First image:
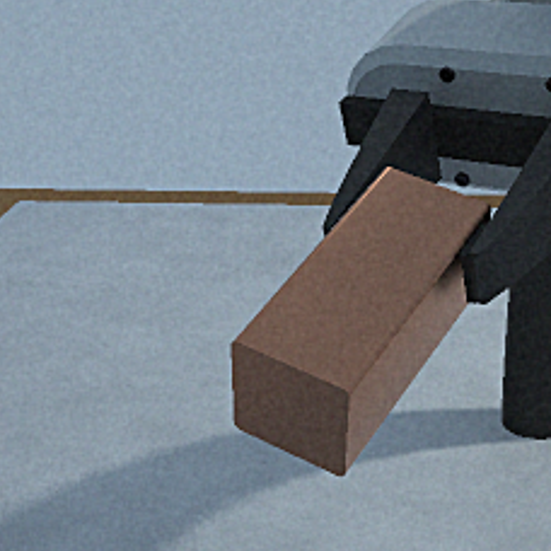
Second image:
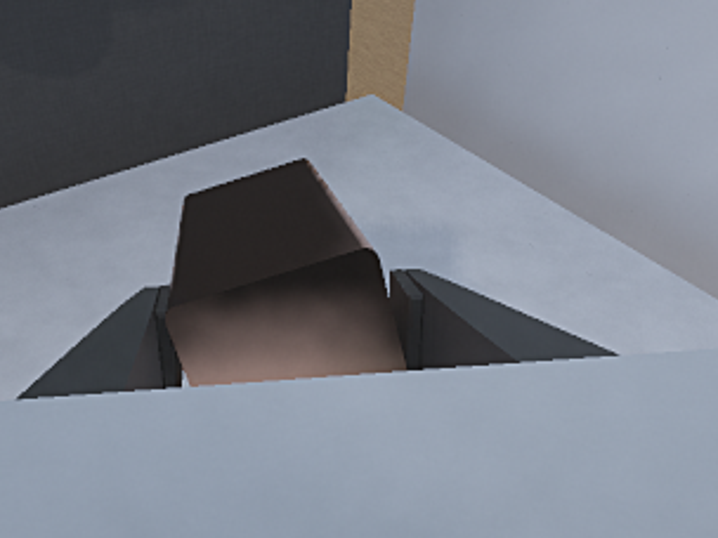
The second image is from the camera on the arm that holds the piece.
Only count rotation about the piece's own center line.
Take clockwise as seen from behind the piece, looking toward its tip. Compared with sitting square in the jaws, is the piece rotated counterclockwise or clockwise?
Counterclockwise
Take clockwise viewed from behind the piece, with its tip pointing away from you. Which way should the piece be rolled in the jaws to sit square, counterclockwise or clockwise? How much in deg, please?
14° clockwise
